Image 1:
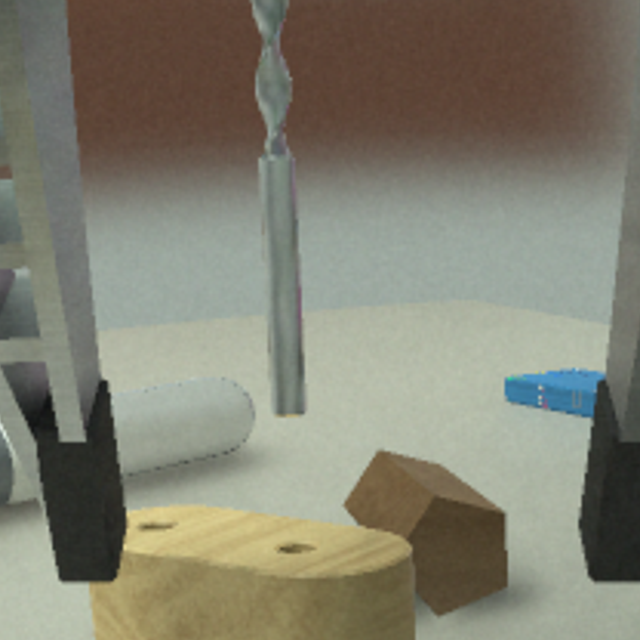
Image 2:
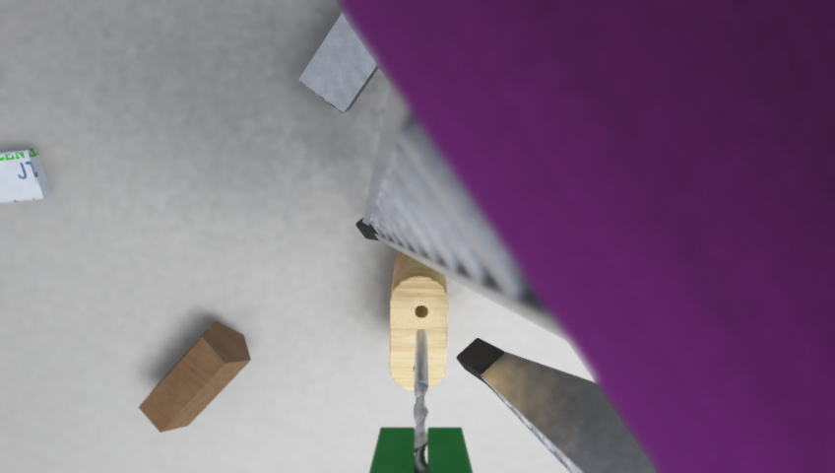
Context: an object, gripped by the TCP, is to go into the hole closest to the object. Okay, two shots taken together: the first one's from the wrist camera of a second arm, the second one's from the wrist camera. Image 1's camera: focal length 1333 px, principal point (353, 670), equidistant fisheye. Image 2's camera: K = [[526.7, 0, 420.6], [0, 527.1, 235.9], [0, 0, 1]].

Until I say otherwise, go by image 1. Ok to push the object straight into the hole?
Yes. It's lined up and straight, so guide it straight in.
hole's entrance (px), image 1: (296, 546)
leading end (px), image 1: (289, 415)
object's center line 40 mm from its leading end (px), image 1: (270, 14)
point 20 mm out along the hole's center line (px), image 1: (285, 352)
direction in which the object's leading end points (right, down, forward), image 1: [0.04, 0.93, 0.35]
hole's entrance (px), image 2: (421, 312)
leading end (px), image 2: (421, 333)
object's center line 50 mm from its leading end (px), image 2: (421, 460)
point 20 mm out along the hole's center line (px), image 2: (421, 345)
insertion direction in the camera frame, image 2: [0.00, -0.32, 0.95]
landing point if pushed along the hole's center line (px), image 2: (421, 312)
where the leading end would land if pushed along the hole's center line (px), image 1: (297, 546)
